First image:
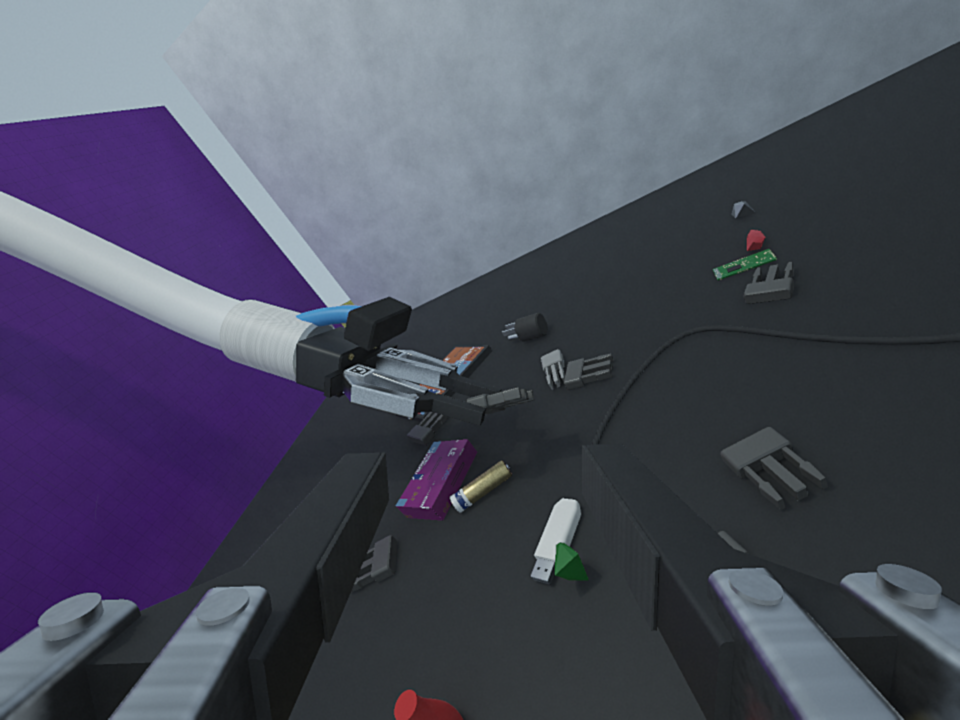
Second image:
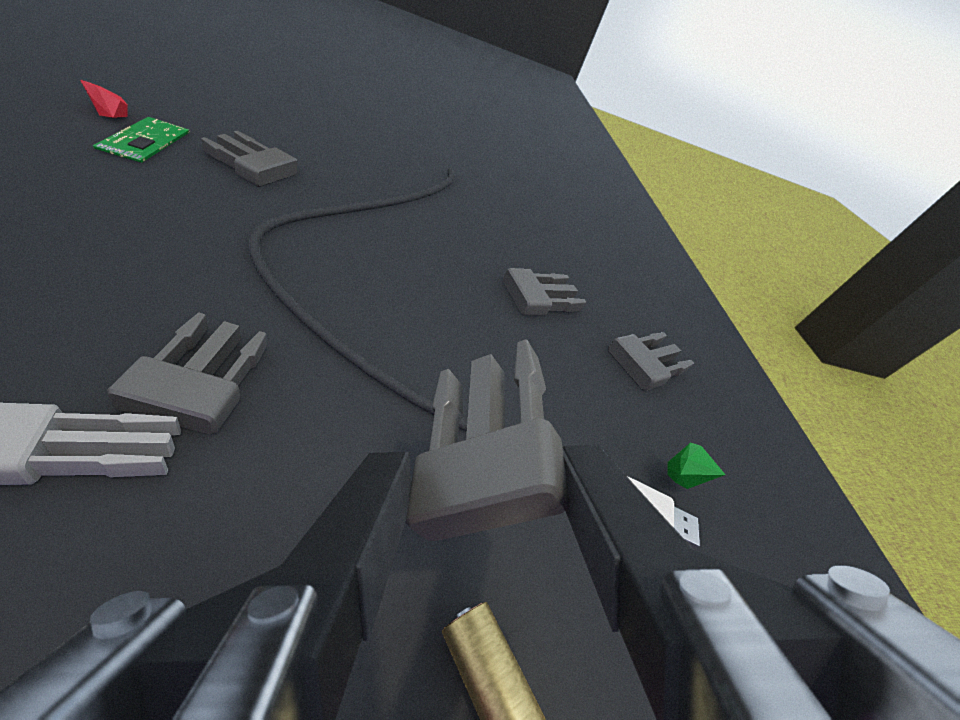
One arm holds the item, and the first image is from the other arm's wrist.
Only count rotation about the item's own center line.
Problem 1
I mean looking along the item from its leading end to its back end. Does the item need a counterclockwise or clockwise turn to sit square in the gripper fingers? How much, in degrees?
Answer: Counterclockwise, 27 deg
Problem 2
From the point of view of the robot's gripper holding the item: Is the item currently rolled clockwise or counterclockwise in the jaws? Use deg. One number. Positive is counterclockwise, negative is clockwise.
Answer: 27
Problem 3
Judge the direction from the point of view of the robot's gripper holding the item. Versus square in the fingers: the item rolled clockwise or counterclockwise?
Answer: Counterclockwise
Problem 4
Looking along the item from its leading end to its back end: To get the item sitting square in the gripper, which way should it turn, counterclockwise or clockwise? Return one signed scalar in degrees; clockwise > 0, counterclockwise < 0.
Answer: -27
